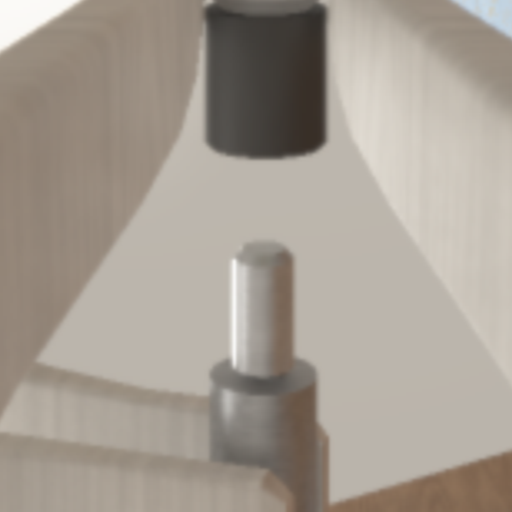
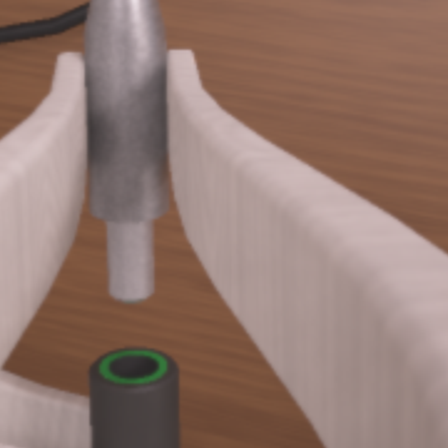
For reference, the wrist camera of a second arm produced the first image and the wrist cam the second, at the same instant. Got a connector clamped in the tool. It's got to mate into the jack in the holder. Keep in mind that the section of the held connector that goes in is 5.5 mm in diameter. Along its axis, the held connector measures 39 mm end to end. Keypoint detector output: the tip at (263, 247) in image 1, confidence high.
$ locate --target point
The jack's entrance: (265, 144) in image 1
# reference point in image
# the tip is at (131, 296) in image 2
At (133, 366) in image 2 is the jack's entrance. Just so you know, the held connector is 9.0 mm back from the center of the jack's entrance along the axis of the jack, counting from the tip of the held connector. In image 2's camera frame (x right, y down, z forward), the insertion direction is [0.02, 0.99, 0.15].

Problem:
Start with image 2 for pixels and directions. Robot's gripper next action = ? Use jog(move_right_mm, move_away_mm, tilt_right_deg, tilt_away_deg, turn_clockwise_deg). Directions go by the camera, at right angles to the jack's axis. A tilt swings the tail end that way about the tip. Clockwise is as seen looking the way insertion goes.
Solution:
jog(0.0, 0.2, 0, 0, 0)

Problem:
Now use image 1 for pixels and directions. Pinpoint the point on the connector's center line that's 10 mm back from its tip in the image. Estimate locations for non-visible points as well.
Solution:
(263, 362)

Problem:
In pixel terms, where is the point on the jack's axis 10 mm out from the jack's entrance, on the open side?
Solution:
(265, 258)

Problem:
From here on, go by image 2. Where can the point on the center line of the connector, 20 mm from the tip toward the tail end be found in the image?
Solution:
(127, 133)

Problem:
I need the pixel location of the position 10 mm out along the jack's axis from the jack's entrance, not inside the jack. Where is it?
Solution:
(131, 287)

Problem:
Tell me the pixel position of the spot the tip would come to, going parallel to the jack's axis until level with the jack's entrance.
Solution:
(133, 367)

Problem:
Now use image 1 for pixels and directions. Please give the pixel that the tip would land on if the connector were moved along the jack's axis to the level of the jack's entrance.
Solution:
(263, 144)

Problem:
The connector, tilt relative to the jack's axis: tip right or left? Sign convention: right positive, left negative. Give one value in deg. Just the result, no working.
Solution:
0
